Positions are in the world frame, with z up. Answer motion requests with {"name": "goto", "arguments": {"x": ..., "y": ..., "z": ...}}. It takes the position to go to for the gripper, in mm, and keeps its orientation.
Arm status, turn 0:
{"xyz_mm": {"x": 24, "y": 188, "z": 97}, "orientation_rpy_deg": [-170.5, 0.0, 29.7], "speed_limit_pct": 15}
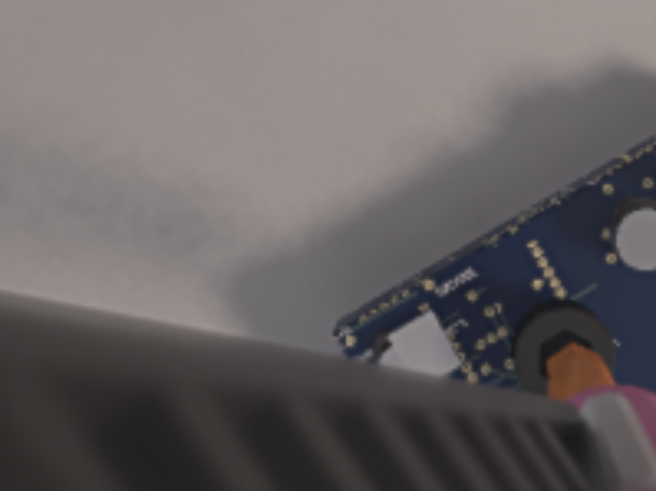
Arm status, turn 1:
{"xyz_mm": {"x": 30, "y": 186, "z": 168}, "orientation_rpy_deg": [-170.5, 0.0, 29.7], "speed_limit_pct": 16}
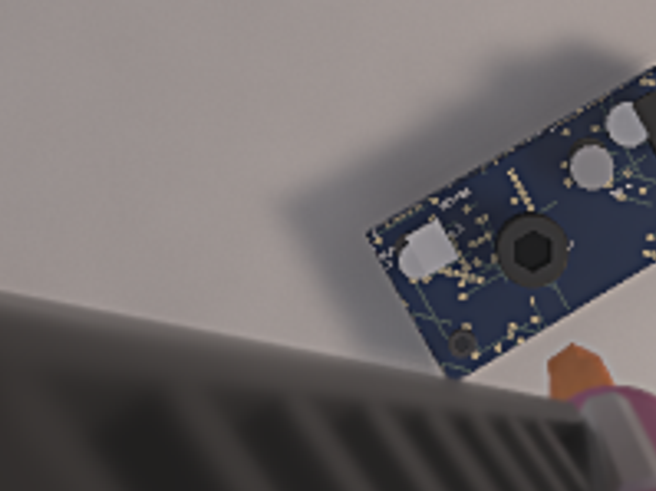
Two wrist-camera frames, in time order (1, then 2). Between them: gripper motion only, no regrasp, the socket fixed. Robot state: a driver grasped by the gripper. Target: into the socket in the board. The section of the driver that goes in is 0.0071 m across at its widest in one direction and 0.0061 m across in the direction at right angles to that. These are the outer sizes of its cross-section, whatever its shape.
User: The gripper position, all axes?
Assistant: {"x": 30, "y": 186, "z": 168}

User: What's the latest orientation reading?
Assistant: [-170.5, 0.0, 29.7]

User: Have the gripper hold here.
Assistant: {"name": "goto", "arguments": {"x": 30, "y": 186, "z": 168}}
